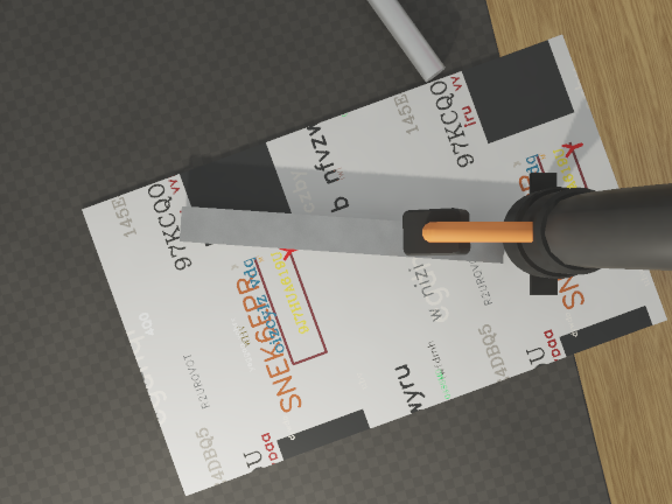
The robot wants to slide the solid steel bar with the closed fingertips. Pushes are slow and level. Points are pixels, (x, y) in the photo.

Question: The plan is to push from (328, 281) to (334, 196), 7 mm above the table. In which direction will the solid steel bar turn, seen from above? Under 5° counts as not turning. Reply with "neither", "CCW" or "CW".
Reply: CW
